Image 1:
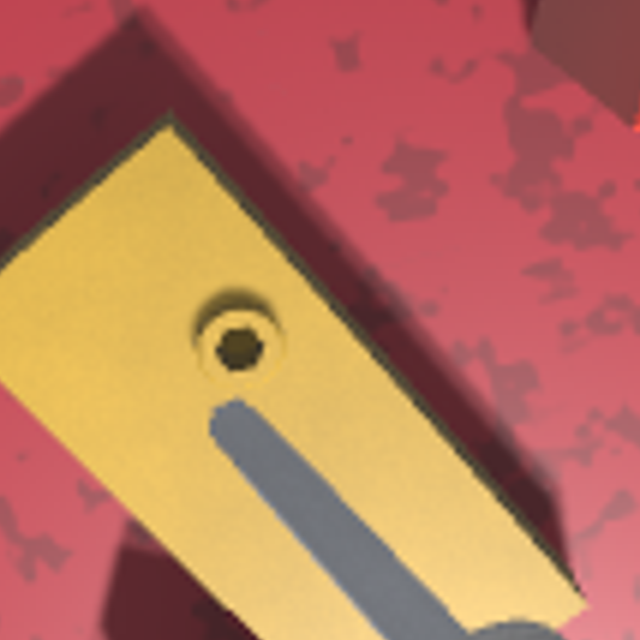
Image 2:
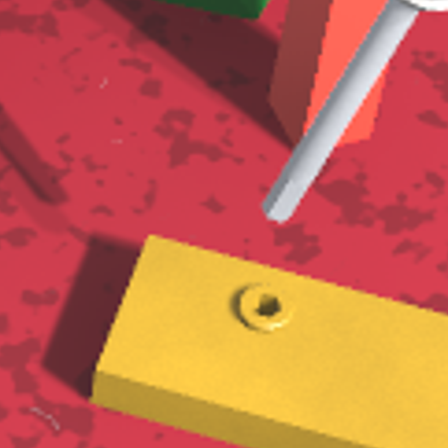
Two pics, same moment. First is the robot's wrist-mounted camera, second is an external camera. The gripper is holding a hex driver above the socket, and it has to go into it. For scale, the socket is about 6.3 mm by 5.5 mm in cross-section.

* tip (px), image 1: (231, 420)
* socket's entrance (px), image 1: (240, 349)
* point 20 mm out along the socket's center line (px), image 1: (244, 407)
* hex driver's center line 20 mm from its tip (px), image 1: (303, 501)
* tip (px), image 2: (274, 212)
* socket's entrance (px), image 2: (265, 305)
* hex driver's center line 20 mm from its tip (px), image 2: (322, 135)
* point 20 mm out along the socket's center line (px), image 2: (280, 238)
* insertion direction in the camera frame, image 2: [0.02, 0.54, 0.84]
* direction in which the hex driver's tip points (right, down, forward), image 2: [-0.29, 0.60, 0.74]
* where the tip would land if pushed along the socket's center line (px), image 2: (254, 304)
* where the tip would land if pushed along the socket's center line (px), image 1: (226, 339)
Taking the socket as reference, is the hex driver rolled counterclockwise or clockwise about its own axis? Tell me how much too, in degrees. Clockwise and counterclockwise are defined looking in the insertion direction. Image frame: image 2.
Hard to tell from this view: somewhere between 2 deg clockwise and 28 deg counterclockwise. A closer look or another angle would help.
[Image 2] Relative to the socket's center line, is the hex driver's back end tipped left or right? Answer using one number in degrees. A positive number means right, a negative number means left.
16
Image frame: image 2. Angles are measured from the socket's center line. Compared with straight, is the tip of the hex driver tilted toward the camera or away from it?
The tip is tilted 11° toward the camera.
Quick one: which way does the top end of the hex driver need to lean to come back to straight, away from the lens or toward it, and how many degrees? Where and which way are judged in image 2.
Toward the lens, 11°
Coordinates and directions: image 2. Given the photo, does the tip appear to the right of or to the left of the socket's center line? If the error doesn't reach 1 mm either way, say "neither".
left
